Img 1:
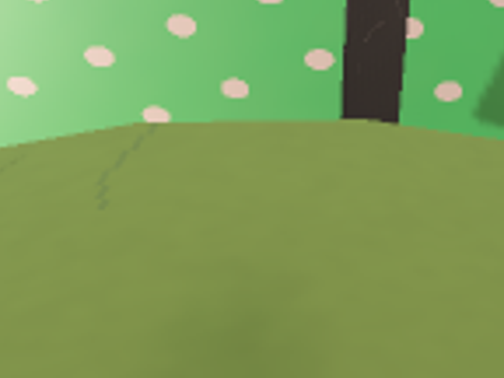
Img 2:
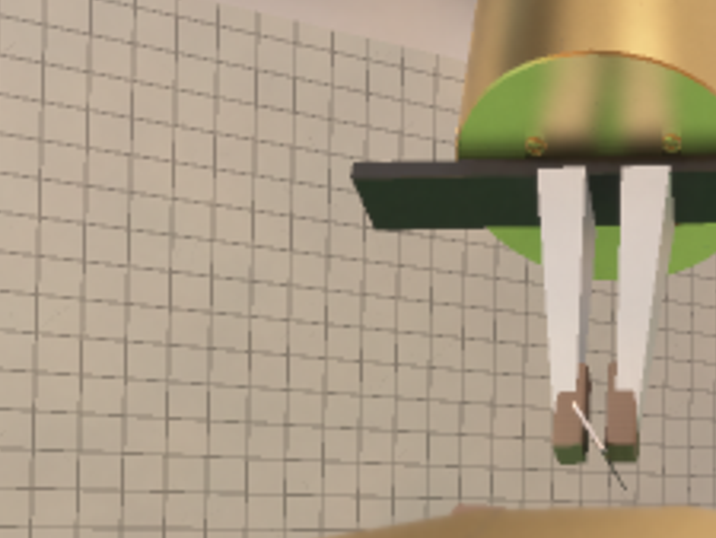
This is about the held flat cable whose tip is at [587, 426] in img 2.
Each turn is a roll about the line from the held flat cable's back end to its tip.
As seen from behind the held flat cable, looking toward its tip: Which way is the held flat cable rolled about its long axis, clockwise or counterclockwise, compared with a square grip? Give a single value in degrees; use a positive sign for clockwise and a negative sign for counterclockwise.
32
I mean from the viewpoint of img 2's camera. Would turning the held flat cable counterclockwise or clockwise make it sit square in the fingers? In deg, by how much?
Clockwise, 32 deg
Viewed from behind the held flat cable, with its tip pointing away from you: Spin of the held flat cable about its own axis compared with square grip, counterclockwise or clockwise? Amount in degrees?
Clockwise, 32 deg
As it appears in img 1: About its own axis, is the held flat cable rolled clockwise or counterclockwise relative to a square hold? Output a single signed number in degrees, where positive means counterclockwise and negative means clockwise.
-32
